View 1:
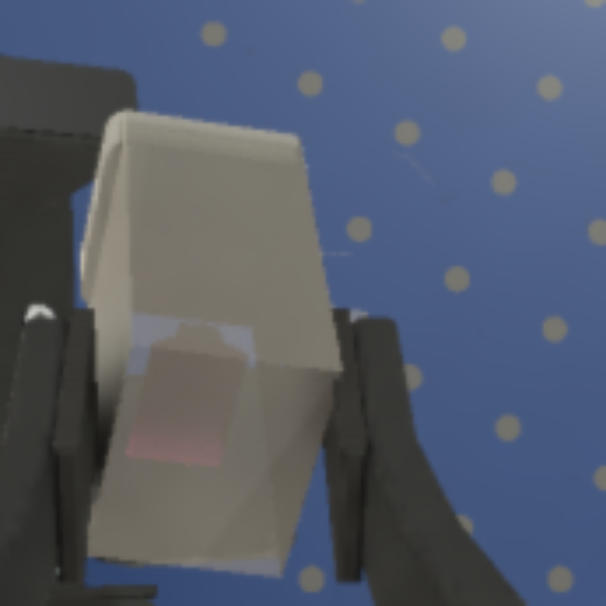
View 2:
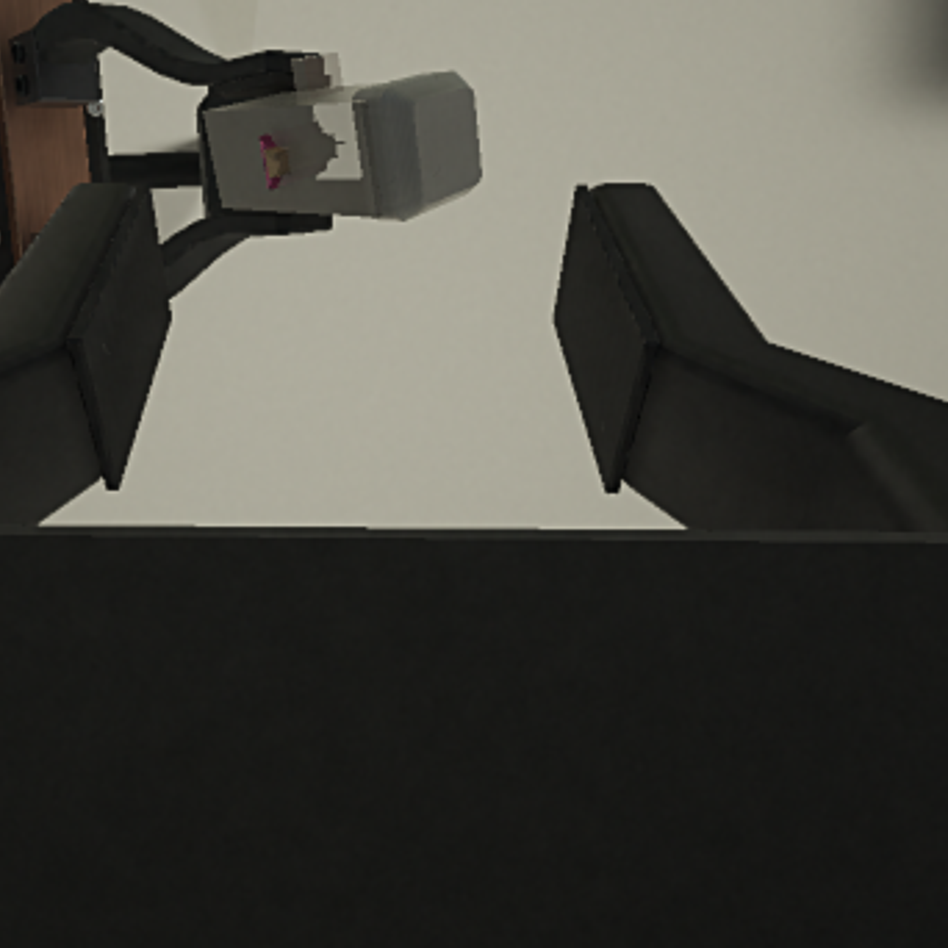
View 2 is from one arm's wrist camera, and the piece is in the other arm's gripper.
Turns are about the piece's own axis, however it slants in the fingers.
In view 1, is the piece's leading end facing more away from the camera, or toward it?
away
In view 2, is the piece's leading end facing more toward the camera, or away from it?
toward
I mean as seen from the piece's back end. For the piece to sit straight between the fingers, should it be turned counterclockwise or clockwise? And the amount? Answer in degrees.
11.4° counterclockwise
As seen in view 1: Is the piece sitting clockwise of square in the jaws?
yes
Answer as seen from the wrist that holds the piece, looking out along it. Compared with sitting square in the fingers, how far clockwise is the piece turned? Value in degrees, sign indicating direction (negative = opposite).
11.4
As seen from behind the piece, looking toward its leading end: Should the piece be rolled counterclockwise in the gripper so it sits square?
yes
